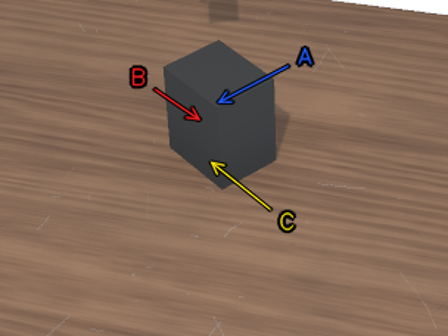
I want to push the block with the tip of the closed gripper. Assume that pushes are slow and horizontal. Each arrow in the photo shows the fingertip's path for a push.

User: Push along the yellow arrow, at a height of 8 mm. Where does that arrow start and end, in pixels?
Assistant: From (270, 209) to (211, 162)

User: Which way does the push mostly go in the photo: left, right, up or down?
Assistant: left

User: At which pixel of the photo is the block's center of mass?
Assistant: (220, 114)

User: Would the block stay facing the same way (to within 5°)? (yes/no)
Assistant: no
